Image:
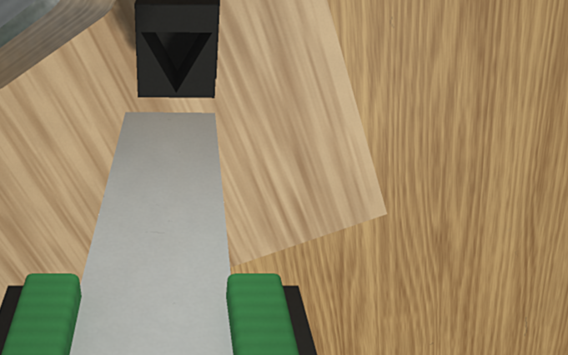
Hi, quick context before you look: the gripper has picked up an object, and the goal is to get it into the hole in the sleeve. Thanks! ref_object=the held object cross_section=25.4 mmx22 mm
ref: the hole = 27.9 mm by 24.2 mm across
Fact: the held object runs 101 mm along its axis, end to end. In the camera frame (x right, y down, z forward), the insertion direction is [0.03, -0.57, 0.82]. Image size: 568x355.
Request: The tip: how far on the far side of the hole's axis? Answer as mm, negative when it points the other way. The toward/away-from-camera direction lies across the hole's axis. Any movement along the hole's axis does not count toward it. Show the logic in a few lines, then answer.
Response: Tip at [170, 136], hole at [176, 53]
Gap along the axis ≈ 74.1 mm
Pushed straight in, it lands at [175, 61]
Its miss has a component of 8.0 px farther from the camera
Scale that way ≈ 2.55 px/mm
Offset = 8.0 / 2.55 = 3.1 mm
Answer: 3.1

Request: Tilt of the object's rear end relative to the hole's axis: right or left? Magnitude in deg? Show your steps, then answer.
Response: Tip at [170, 136]
50 mm back along its center line: [163, 229]
If it were straight, that would be at [163, 230]
The difference has a component of 0.4 px left
At about 4.61 px/mm, that's 0.4 / 4.61 = 0.1 mm
Its rear end leans asin(0.1 / 50) = 0° that way
Answer: 0°

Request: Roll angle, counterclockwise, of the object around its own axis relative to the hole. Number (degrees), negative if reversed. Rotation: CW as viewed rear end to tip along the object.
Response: 0

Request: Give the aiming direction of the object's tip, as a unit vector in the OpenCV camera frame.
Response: [0.03, -0.57, 0.82]
